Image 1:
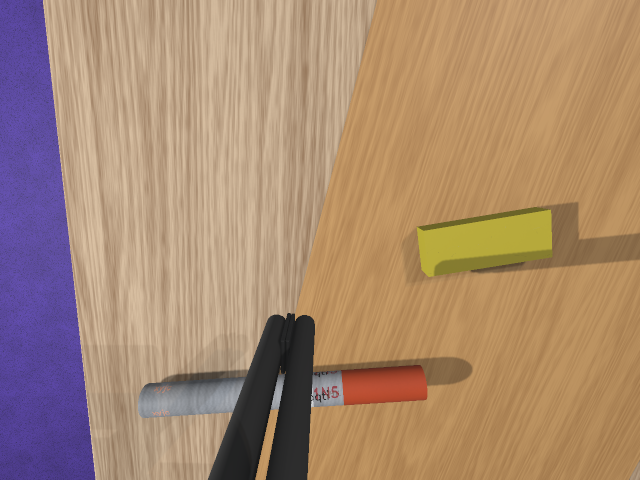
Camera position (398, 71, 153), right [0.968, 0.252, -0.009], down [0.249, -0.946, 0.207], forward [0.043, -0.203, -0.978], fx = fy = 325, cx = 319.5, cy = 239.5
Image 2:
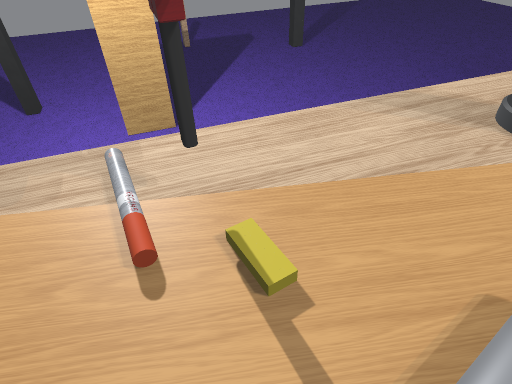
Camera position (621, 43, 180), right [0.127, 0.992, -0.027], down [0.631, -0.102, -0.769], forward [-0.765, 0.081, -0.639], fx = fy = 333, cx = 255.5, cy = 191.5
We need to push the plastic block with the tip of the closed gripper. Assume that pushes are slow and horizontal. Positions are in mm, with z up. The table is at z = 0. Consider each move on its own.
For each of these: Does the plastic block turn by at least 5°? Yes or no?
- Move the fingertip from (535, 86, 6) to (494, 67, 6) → No
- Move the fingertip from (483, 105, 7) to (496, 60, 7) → Yes
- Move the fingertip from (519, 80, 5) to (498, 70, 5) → No
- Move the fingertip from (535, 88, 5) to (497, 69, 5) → No
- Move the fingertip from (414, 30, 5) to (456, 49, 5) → No
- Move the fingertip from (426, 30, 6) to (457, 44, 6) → No
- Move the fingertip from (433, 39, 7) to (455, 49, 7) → No
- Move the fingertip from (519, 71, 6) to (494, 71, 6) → Yes
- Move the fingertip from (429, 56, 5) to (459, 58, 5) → No
